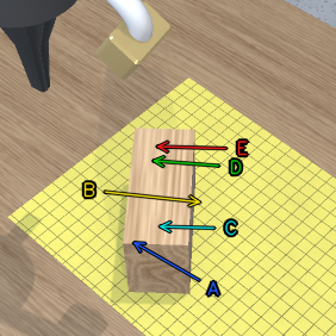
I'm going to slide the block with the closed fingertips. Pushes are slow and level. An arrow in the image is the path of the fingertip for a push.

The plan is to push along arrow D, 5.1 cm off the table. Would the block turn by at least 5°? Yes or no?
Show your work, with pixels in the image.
The push goes from (218, 165) to (154, 160).
In the image, it goes mostly left.
The center of mass is at (162, 210). Projected to the push's height, it's at (161, 196).
The push's line passes above the center of mass.
Pushing left, above the center of mass, turns it counterclockwise.
Answer: Yes
